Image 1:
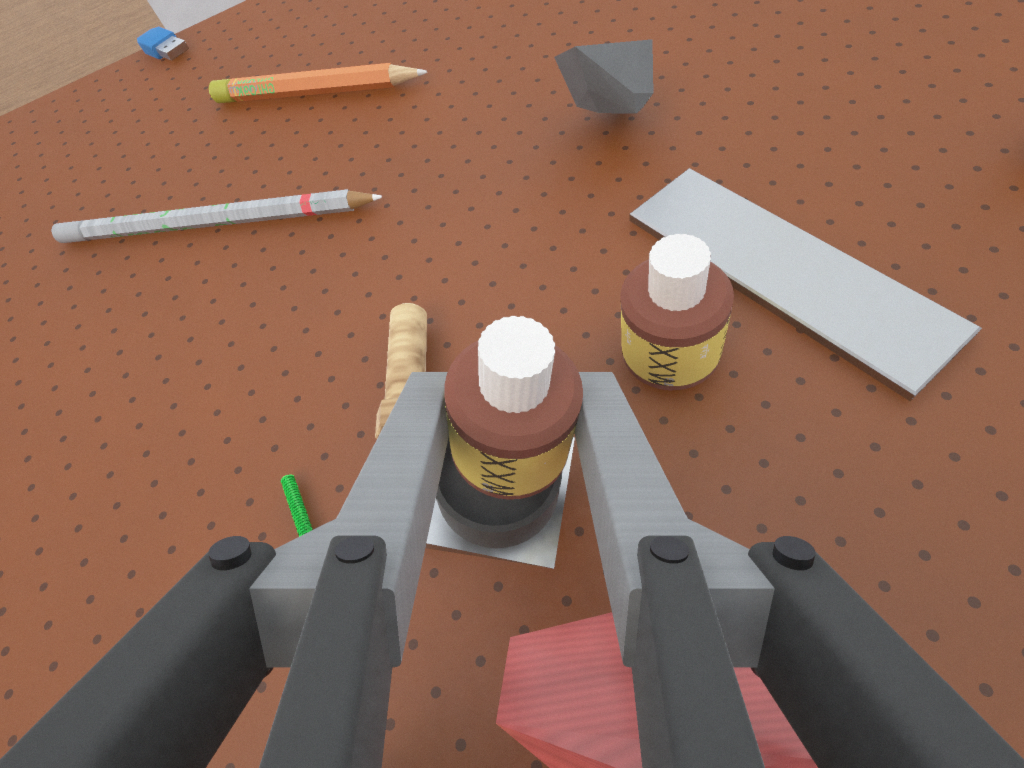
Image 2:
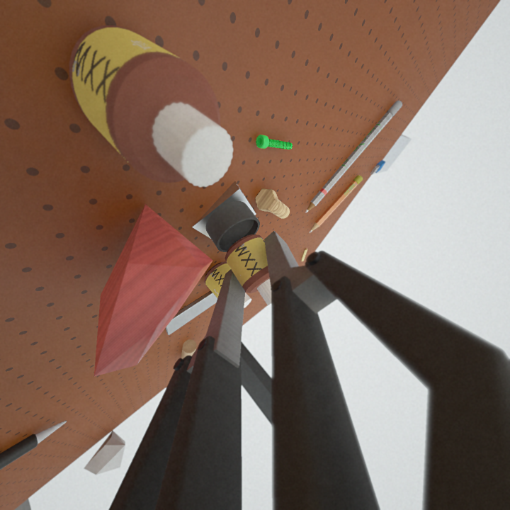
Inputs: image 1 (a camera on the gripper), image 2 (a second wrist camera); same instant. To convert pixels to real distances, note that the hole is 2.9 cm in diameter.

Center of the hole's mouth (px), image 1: (496,466)
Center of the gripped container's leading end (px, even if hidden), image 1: (509,447)
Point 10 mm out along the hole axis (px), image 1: (494,450)
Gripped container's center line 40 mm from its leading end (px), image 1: (516,347)
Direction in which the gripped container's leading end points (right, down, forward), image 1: [-0.03, 0.54, 0.84]
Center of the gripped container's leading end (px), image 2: (241,246)
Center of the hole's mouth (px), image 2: (239,235)
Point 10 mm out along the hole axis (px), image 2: (247,247)
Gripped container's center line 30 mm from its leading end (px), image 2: (267,284)
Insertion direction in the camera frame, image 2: [-0.55, -0.76, 0.34]
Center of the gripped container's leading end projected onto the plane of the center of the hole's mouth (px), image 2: (237,239)
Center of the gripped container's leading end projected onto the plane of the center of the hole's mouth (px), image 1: (510,456)
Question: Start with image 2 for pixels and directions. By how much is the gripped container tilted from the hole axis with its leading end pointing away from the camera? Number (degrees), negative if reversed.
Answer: -3.4
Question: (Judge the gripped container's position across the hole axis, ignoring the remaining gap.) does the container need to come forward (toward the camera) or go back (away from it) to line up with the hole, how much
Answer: forward, 3.5 mm
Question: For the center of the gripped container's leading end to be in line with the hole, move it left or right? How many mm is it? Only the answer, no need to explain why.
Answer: Right, 2.4 mm
